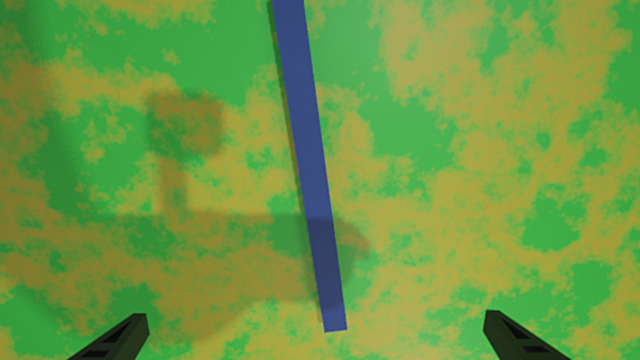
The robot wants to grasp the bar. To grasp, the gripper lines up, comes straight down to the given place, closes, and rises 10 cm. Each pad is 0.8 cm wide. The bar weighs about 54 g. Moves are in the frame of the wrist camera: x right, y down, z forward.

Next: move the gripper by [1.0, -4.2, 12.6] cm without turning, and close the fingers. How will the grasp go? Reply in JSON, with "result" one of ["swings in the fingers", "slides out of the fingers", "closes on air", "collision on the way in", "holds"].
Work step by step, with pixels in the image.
Open fingertips: [253, 184] and [412, 183]
Their height above the table: 0.2 cm
Way in: clear.
The fingers overlap it by 1.4 cm from their tips.
Width at the pads: 1.7 cm
Once gripped, the pads press on it about 5° from head-on.
Weight: about 54 g
Center of mass: [314, 182], 0.3 cm horizontally from the middle of where it's gripped
The pads can hold that.
Answer: {"result": "holds"}

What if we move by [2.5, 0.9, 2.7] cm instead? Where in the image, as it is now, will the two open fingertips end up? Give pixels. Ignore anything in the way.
[247, 317] and [517, 315]

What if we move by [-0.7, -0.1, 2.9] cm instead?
[164, 292] and [432, 290]

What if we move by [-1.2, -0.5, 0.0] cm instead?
[110, 307] and [446, 304]

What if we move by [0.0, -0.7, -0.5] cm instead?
[139, 306] and [492, 303]

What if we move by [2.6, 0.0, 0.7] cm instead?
[236, 315] and [552, 312]

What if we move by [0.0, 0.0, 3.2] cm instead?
[185, 292] and [448, 289]

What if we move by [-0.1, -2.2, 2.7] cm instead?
[178, 238] and [451, 237]

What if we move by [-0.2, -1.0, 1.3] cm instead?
[160, 280] and [462, 277]
